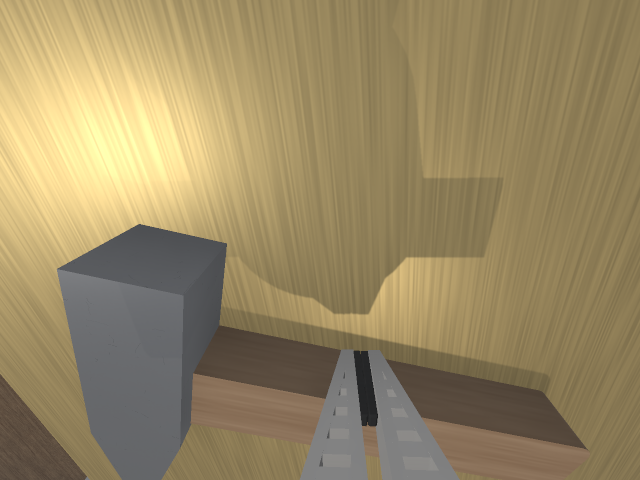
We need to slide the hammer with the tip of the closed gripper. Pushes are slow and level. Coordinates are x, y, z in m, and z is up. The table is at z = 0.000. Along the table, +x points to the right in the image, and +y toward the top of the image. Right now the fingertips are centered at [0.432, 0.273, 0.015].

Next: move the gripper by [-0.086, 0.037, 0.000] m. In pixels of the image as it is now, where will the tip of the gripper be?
[82, 256]

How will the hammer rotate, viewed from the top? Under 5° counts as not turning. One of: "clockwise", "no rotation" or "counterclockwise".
counterclockwise
